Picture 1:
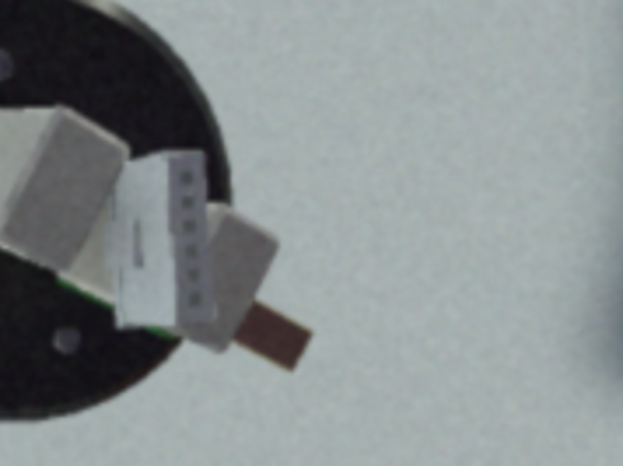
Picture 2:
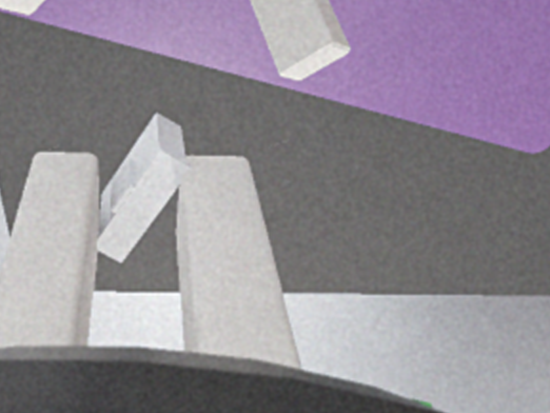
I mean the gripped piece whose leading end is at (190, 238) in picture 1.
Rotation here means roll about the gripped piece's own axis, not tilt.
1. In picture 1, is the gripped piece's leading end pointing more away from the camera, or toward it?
toward

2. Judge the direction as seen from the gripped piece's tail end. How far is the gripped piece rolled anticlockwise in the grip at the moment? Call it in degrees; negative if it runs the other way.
-30

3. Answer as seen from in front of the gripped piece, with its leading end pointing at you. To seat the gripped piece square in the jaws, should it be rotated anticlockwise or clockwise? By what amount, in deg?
30 degrees clockwise
